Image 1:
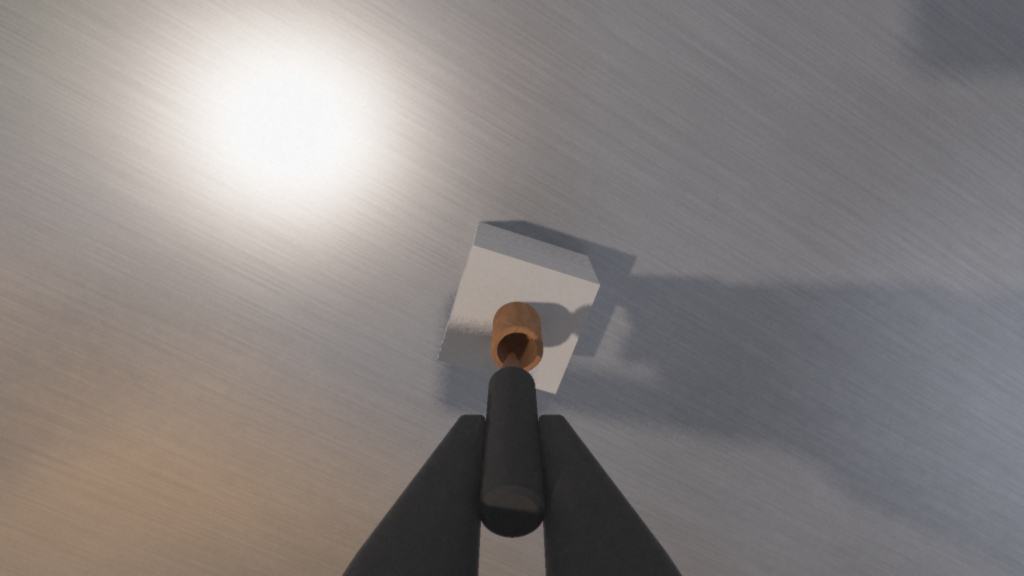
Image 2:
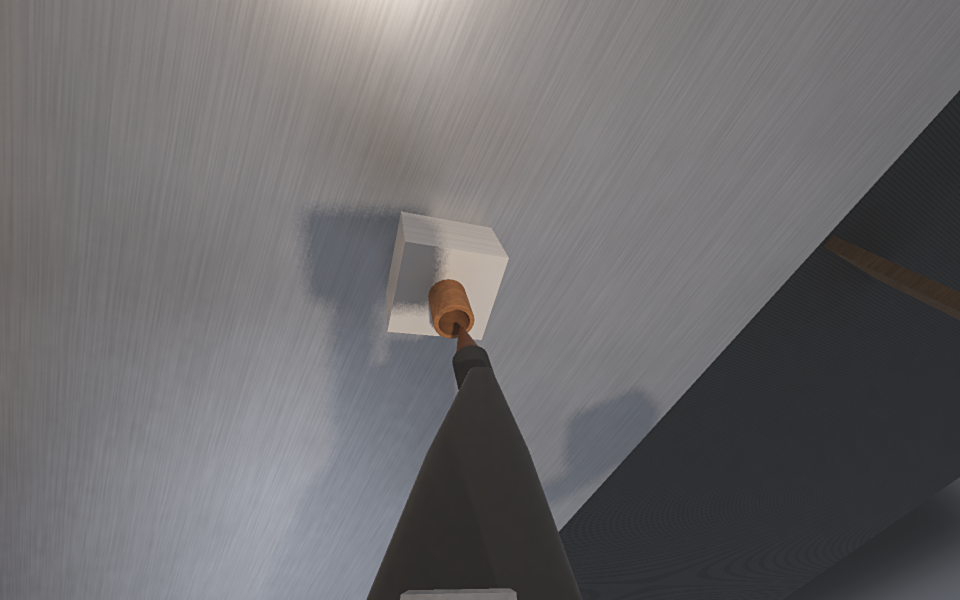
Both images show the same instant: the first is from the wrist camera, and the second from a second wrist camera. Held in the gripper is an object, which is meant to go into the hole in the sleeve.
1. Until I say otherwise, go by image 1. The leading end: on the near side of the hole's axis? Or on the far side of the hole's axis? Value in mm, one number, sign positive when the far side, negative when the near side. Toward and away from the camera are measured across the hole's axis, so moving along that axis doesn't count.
-1.7
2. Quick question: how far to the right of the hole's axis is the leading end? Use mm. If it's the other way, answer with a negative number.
-1.5
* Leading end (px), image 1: (511, 355)
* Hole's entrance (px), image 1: (517, 350)
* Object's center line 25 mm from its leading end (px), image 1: (511, 406)
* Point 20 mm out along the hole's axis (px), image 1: (517, 387)
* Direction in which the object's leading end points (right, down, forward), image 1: [0.00, -0.35, 0.94]
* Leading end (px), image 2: (461, 328)
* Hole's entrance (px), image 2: (454, 322)
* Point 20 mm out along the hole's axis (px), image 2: (464, 358)
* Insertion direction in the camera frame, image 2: [-0.21, -0.52, 0.83]
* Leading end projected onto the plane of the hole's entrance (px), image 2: (458, 318)
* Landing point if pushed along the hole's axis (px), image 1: (511, 345)
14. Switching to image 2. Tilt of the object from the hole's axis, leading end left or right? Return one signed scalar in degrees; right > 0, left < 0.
0
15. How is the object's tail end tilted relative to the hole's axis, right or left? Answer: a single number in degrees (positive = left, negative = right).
0
